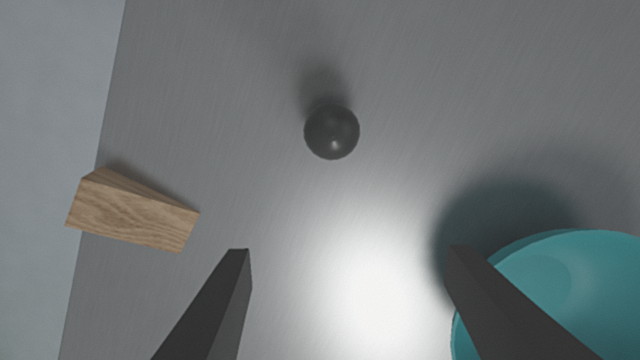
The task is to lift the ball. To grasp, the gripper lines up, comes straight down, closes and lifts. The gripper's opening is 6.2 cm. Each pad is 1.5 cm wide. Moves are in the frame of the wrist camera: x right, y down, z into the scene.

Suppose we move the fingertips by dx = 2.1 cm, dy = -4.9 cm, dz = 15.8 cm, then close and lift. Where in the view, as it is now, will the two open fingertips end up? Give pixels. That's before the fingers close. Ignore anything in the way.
(318, 151) and (400, 150)

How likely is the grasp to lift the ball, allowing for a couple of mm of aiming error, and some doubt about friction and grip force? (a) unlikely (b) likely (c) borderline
a

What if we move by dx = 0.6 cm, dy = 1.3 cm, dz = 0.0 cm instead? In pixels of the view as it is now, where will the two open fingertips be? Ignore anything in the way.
(270, 308) and (464, 304)

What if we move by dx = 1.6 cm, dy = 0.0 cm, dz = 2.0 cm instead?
(304, 254) and (470, 251)
